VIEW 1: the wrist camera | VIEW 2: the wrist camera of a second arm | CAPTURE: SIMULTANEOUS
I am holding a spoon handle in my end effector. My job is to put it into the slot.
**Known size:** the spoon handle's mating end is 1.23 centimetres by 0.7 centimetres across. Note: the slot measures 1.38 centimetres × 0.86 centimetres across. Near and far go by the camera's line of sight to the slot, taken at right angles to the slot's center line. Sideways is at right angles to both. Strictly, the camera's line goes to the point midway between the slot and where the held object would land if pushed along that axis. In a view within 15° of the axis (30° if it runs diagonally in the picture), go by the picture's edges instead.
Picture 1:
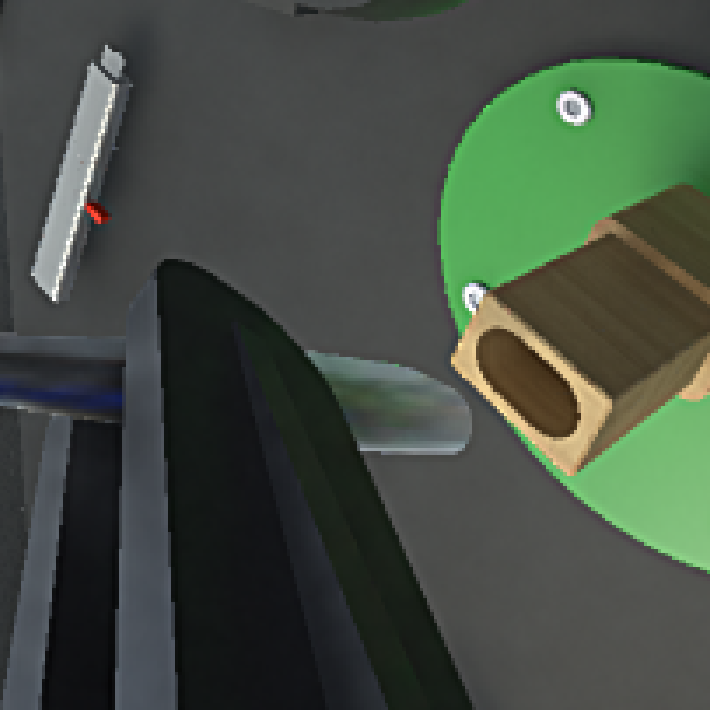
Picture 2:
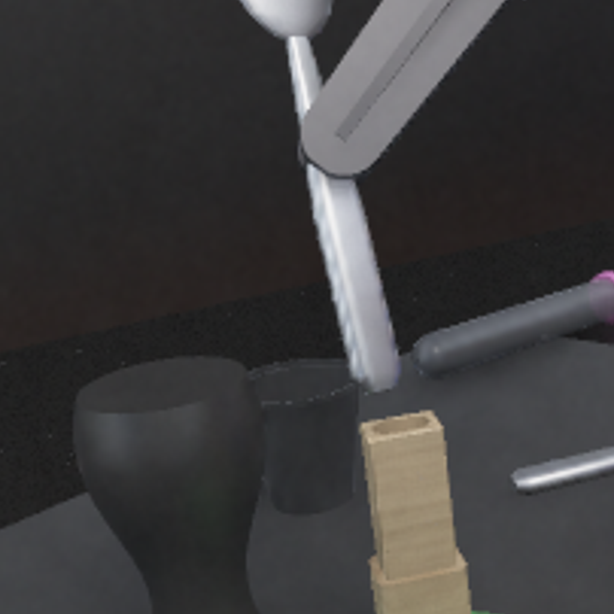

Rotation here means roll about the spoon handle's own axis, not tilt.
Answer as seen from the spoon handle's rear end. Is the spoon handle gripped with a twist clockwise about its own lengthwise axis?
no
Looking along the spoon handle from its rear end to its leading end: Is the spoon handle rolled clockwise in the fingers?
no
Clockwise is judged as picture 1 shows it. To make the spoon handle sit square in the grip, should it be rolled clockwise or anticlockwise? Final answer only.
clockwise
